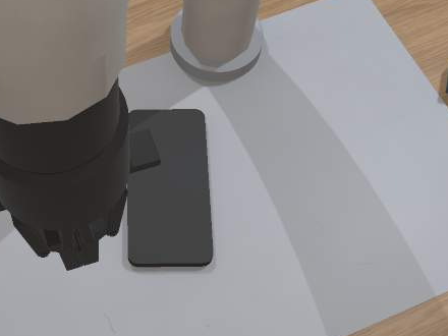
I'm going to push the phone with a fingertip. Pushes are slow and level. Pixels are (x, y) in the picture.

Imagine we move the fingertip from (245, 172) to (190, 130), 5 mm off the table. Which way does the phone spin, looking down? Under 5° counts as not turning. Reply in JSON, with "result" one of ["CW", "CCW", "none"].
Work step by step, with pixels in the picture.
In the picture, it goes mostly left.
The center of mass is at (167, 184).
The push's line passes above the center of mass.
Pushing left, above the center of mass, turns it counterclockwise.
Answer: {"result": "CCW"}
